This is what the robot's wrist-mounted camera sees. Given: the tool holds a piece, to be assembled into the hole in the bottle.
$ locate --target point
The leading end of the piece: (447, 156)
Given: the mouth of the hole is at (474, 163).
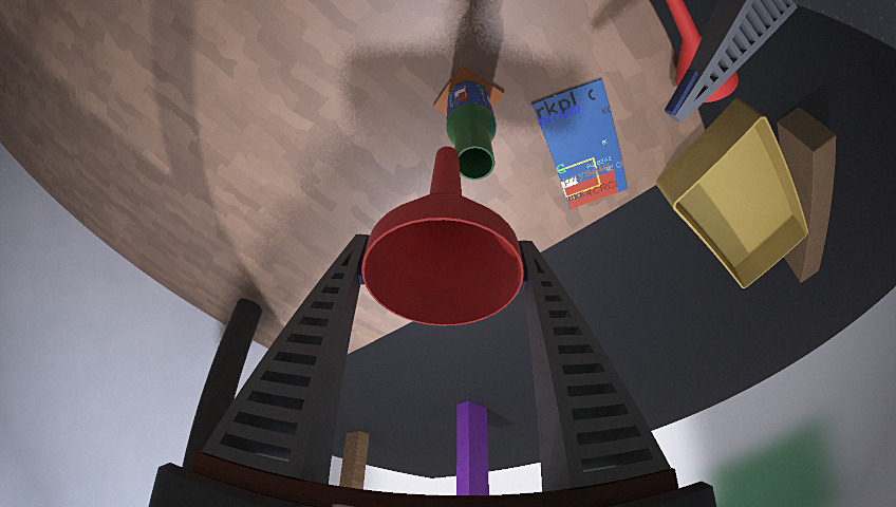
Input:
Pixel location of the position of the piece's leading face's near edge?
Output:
(446, 146)

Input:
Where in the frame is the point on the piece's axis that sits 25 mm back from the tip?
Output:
(446, 182)

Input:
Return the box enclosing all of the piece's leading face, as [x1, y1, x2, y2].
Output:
[436, 146, 458, 165]

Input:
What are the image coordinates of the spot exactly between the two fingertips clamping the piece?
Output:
(443, 242)

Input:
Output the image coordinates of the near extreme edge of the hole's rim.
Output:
(474, 148)

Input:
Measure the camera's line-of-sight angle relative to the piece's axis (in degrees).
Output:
29°

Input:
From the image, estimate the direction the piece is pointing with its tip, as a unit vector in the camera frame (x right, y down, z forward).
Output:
[0.02, -0.71, 0.71]

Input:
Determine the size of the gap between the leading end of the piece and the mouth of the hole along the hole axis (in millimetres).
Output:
0.4 mm

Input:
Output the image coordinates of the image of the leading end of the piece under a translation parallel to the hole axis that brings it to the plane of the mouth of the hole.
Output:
(447, 155)

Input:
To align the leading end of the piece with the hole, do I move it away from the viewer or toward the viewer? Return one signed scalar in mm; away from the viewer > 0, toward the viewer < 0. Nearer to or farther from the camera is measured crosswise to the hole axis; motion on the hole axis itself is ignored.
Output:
5.0

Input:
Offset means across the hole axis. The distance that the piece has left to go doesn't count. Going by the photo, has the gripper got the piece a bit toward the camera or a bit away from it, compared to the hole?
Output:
A bit toward the camera, 5.0 mm.

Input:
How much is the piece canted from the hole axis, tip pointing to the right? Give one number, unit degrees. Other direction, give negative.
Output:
0

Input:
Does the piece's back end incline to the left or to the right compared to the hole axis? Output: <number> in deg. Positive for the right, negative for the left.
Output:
0

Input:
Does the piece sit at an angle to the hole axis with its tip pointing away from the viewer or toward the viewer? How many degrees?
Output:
0°

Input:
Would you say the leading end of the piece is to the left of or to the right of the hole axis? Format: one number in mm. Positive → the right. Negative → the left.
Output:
-14.2

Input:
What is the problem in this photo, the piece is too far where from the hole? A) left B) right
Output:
A

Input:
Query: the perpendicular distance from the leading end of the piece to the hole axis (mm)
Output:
15.1 mm
